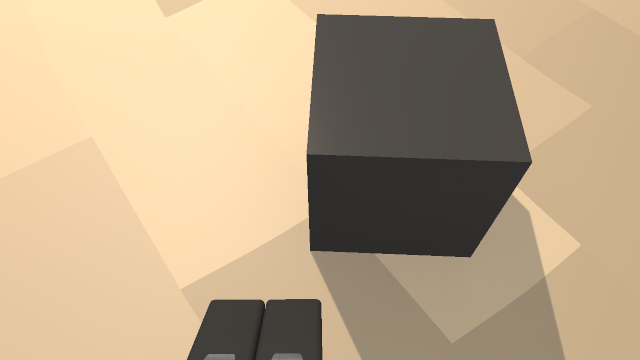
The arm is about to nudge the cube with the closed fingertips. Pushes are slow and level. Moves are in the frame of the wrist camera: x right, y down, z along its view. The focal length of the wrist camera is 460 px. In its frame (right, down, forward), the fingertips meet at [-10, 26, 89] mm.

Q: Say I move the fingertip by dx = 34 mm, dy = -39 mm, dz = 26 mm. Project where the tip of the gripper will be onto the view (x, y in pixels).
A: [413, 129]

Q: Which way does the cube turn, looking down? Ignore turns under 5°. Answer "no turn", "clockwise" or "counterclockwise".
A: no turn

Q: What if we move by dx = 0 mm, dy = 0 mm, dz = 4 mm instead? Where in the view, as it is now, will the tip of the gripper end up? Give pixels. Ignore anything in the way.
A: [268, 309]

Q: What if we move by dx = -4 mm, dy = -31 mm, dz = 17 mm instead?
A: [257, 158]

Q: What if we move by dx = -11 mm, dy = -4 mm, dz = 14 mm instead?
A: [225, 280]

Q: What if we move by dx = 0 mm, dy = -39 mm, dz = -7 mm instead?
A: [261, 104]

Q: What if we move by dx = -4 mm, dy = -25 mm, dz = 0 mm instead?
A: [246, 187]
